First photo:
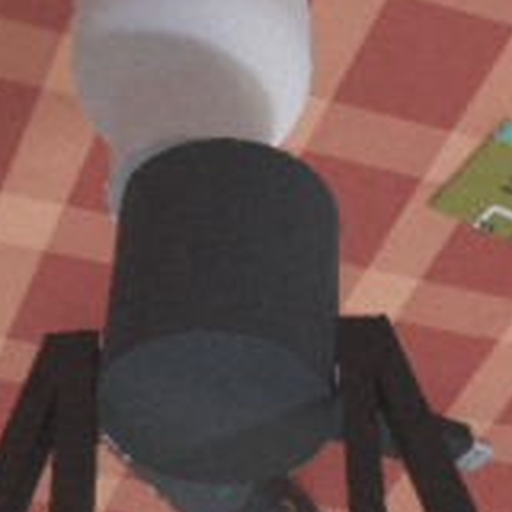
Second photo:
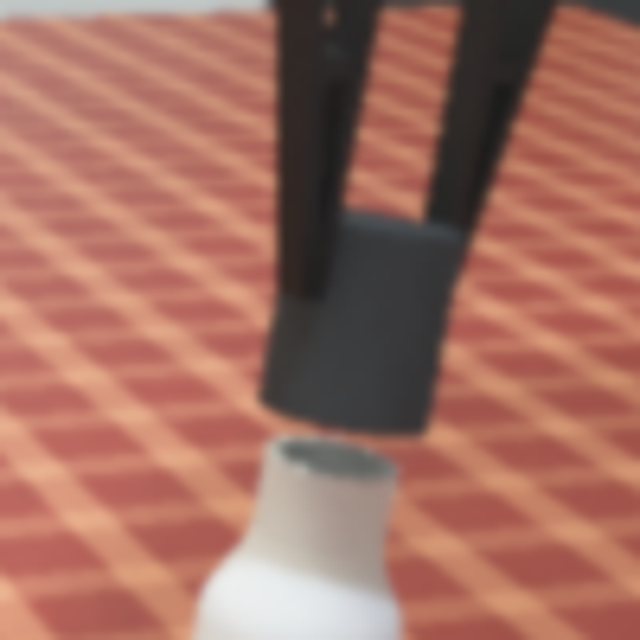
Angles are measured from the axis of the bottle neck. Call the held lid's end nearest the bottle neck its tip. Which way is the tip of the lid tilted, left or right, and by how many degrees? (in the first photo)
Right, 3.3 degrees
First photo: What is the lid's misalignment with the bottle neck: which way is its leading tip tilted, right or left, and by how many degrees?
Right, 3.3 degrees
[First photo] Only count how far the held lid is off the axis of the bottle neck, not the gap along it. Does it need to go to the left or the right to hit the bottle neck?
left
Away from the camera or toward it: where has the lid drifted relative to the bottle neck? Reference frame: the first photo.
Toward it
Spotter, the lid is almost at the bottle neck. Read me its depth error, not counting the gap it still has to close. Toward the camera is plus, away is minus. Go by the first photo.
+3.5 mm
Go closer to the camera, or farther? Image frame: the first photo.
Farther.
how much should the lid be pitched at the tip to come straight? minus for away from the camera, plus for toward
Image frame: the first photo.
-4.0°
